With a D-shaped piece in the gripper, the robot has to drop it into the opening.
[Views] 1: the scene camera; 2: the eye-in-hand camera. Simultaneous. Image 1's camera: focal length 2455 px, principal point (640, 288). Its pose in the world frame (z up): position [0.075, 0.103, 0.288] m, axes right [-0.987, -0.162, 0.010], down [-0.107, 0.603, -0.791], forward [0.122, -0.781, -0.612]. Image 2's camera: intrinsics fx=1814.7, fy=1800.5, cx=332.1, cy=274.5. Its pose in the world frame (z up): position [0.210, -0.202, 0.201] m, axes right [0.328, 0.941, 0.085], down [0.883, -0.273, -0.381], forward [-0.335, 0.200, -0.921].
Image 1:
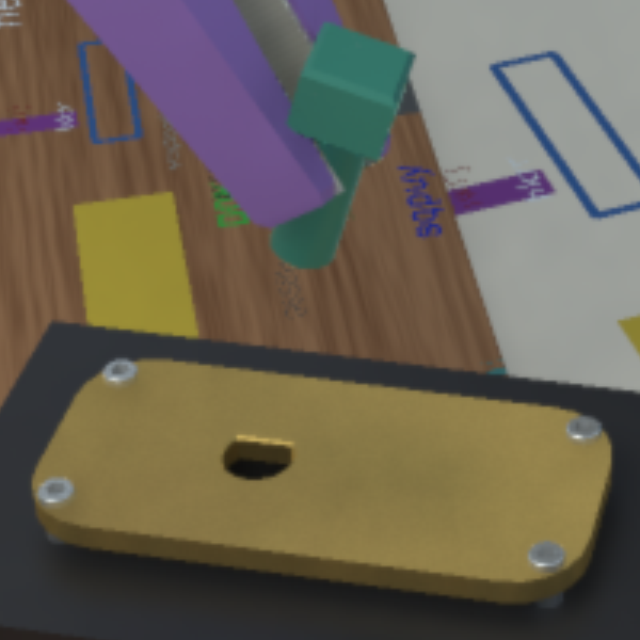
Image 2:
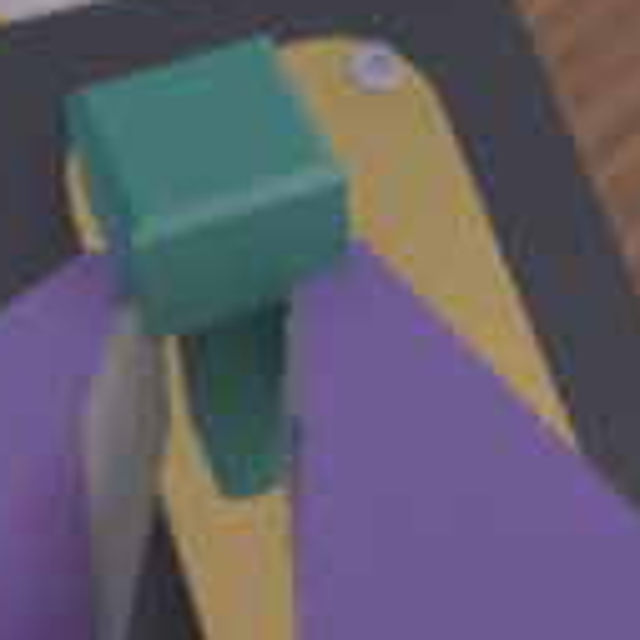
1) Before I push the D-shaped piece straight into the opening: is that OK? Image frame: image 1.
No. Swing the D-shaped piece's back end 17.0° to the left and 5.8° further from the camera, pivoting on its leading end. Turn it 2.6° clockwise, as seen from its back end. Move the D-shaped piece 10 mm to the left and 12 mm nearer to the camera. Then slide it straight in.
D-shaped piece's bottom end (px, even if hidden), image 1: (301, 249)
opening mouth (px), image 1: (257, 454)
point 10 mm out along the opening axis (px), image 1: (252, 405)
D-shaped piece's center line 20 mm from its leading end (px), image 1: (332, 150)
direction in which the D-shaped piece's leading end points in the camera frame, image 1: [-0.31, 0.72, 0.61]
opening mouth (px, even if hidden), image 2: (394, 545)
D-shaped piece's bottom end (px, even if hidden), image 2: (240, 451)
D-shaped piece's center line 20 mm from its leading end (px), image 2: (221, 294)
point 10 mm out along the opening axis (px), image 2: (407, 518)
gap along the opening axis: 29 mm
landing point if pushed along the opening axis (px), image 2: (227, 541)
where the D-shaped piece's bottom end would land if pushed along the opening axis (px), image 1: (315, 397)
